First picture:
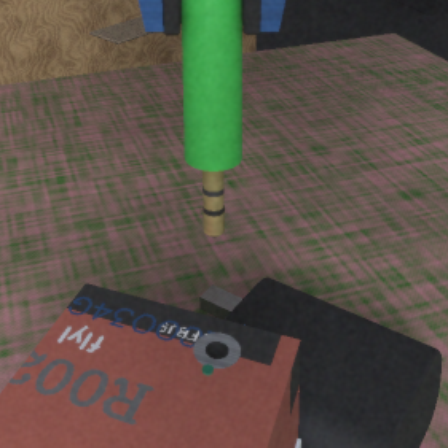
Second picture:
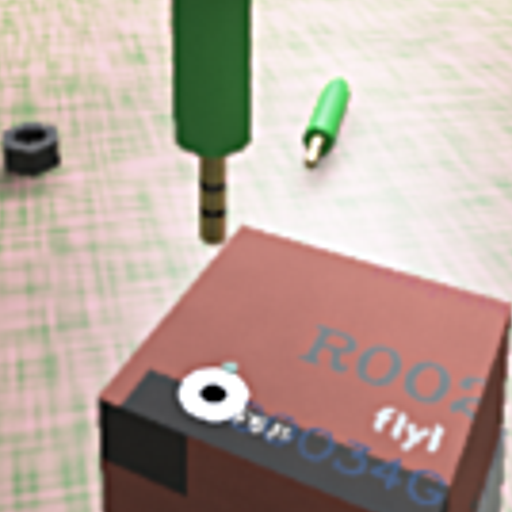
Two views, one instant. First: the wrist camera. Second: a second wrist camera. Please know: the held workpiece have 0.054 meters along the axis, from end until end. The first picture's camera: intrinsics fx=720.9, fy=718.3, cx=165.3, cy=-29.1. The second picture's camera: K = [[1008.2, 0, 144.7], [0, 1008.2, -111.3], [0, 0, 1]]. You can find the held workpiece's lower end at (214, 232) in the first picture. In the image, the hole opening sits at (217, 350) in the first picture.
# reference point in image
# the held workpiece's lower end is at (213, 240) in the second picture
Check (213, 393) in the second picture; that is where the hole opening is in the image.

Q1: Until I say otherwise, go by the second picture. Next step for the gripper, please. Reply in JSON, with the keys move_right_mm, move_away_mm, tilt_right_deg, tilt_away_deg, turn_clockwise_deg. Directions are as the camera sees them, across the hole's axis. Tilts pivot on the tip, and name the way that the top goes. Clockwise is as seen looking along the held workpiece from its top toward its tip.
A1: {"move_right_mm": -0.2, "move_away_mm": 0.7, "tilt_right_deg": 0, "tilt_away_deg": 1, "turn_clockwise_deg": 0}
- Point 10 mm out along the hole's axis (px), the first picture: (216, 301)
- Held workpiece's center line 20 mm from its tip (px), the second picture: (212, 91)
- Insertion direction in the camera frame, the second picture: [0.03, 0.97, 0.25]
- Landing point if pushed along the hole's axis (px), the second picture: (215, 397)
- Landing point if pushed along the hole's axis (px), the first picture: (215, 347)
